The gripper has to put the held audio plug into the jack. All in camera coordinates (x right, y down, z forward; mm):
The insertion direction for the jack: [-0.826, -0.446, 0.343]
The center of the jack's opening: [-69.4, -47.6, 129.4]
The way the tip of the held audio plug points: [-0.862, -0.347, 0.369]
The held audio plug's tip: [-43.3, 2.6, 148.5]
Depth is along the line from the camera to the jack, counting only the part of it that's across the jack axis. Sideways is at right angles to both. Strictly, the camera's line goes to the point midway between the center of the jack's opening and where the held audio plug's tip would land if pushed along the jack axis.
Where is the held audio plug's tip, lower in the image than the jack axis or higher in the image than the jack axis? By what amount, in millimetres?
30 mm lower
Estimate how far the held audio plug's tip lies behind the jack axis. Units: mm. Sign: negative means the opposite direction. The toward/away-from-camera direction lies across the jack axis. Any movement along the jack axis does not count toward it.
36
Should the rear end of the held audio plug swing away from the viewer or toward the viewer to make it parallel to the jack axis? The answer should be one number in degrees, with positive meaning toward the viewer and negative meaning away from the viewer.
-2
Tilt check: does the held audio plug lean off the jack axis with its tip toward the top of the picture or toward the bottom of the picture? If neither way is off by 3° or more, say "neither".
down
